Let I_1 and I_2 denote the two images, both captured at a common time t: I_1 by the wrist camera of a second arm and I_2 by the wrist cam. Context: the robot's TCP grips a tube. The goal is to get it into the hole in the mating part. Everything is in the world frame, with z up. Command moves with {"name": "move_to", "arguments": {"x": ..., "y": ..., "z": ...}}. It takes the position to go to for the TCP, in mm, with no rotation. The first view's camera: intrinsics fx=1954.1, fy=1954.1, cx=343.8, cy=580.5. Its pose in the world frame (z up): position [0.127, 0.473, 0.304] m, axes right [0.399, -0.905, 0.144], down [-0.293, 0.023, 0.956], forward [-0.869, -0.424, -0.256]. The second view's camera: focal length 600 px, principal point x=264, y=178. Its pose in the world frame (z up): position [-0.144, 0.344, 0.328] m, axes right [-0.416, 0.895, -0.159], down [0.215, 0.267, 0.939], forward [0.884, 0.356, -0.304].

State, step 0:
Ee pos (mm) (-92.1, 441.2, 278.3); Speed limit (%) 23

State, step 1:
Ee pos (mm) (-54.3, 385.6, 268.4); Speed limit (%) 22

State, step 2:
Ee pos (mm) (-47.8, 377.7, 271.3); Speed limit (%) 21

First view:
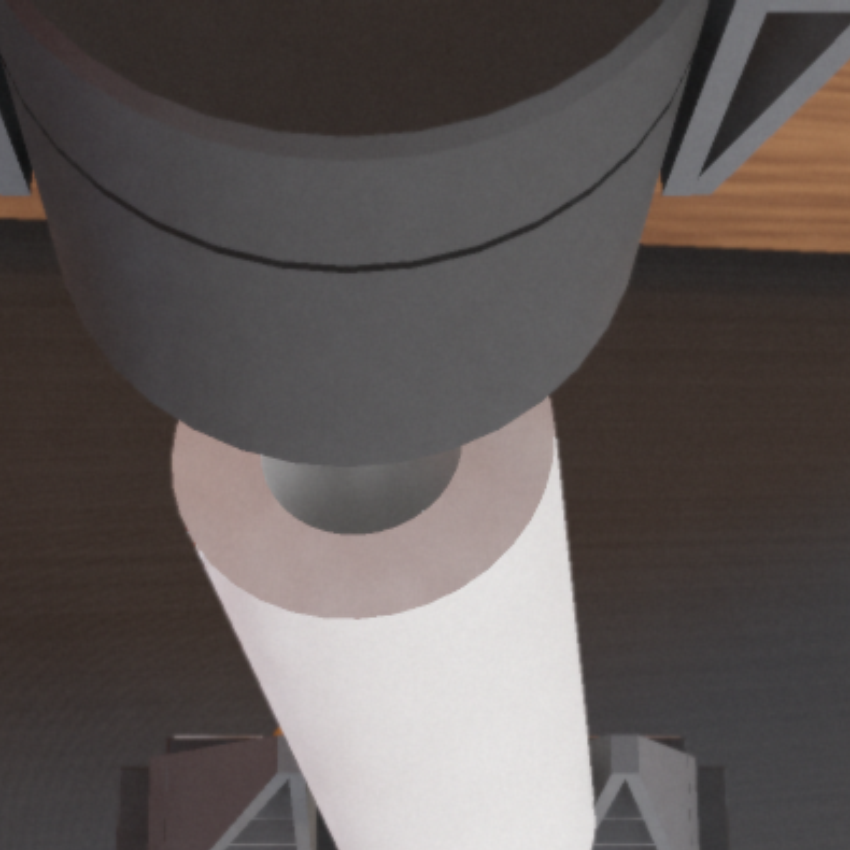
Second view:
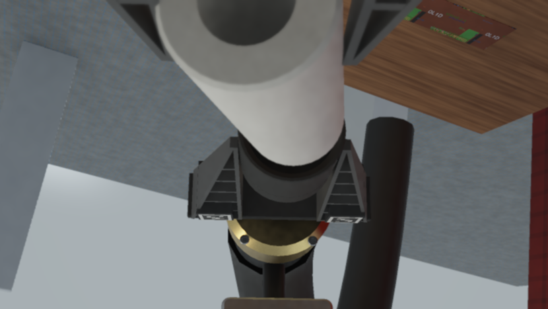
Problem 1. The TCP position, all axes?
(-47.8, 377.7, 271.3)

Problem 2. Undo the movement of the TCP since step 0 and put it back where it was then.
{"name": "move_to", "arguments": {"x": -92.1, "y": 441.2, "z": 278.3}}

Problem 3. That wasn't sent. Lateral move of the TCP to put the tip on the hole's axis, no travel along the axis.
{"name": "move_to", "arguments": {"x": -48.3, "y": 377.9, "z": 266.2}}
